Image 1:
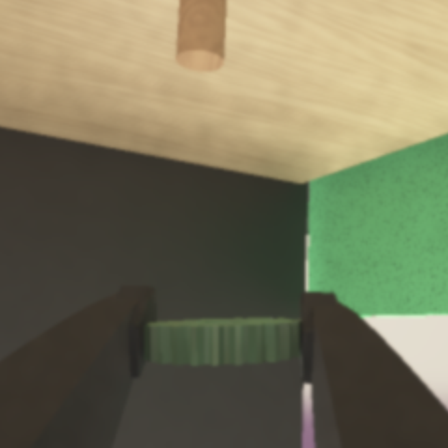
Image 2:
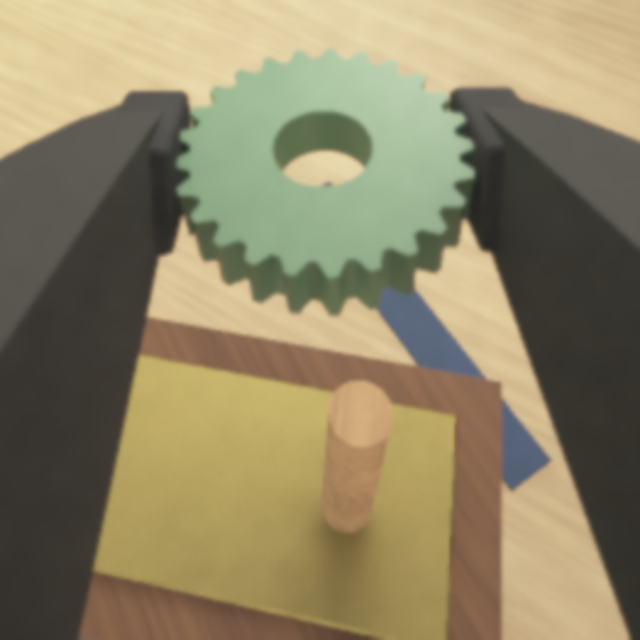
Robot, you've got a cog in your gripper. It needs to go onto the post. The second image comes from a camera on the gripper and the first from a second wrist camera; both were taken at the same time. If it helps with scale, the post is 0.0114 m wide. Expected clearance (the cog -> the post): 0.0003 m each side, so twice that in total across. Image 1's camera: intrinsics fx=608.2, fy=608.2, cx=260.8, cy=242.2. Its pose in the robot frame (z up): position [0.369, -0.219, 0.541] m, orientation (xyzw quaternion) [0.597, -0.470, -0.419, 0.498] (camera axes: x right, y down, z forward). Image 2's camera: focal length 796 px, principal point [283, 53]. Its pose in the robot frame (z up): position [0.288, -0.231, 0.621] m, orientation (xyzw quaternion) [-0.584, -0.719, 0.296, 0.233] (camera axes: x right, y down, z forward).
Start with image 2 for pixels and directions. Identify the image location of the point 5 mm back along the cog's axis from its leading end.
[323, 161]
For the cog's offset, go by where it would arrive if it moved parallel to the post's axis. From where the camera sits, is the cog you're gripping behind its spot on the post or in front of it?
Behind
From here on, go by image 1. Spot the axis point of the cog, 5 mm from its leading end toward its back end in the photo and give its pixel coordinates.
[223, 343]
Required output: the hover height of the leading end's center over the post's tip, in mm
60
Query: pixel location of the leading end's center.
[223, 321]
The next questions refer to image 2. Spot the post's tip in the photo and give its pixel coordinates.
[360, 412]
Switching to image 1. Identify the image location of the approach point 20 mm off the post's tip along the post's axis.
[195, 143]
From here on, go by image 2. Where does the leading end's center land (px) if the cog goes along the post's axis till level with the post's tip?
[315, 380]
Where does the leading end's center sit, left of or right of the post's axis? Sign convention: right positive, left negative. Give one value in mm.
-8
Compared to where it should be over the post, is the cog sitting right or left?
left
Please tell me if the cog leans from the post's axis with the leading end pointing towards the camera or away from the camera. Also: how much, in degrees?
4 degrees towards
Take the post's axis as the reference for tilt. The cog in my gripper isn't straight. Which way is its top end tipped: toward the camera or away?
Away from the camera.
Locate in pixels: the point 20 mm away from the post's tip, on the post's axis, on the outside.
[367, 365]
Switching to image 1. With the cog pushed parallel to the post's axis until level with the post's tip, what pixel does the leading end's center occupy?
[234, 72]
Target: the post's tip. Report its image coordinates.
[200, 61]
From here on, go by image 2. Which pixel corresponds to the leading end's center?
[324, 187]
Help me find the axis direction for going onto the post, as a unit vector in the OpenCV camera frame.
[0.01, 0.70, 0.72]
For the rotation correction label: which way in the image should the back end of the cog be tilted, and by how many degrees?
Right, 4°
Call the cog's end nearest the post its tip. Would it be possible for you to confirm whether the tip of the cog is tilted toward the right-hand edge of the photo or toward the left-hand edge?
It is tilted toward the right-hand edge.
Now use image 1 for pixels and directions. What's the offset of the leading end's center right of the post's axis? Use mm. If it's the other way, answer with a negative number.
8
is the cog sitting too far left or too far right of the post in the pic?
too far right
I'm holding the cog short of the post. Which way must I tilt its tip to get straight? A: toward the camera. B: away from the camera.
B
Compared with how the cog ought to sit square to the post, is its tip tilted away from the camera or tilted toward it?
Toward it
